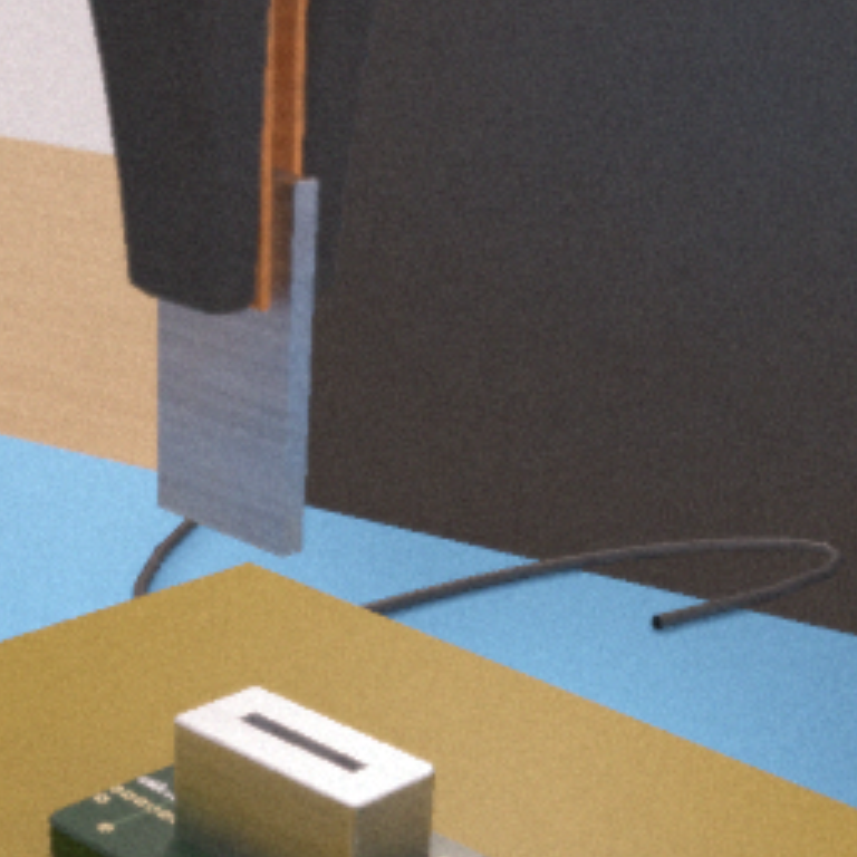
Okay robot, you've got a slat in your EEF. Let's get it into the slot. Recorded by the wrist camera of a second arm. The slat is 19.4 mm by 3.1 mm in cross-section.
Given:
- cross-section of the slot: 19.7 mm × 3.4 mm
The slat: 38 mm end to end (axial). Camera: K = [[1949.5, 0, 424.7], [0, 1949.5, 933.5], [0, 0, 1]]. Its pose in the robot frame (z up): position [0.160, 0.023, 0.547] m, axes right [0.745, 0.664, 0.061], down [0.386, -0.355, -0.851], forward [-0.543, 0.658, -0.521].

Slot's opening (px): (302, 742)
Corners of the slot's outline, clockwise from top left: (234, 718), (255, 711), (373, 765), (353, 774)
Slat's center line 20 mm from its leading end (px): (232, 345)
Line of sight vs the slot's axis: 64°
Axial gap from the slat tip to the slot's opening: 0.027 m
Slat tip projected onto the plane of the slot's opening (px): (226, 753)
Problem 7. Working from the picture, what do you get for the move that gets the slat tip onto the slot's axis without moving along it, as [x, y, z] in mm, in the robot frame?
[3.7, 8.8, 0.0]
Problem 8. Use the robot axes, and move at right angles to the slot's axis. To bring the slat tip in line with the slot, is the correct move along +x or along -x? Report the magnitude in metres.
+x, 0.004 m
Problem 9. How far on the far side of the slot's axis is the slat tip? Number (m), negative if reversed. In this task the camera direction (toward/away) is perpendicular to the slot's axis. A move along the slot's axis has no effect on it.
-0.004
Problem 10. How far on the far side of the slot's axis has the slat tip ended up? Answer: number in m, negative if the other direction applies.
-0.004
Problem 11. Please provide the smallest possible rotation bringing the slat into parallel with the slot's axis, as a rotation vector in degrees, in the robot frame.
[0, -1, 0]
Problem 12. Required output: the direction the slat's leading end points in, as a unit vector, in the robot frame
[-0.01, 0.00, -1.00]
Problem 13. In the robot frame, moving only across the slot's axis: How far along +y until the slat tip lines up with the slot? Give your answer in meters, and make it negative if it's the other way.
0.009
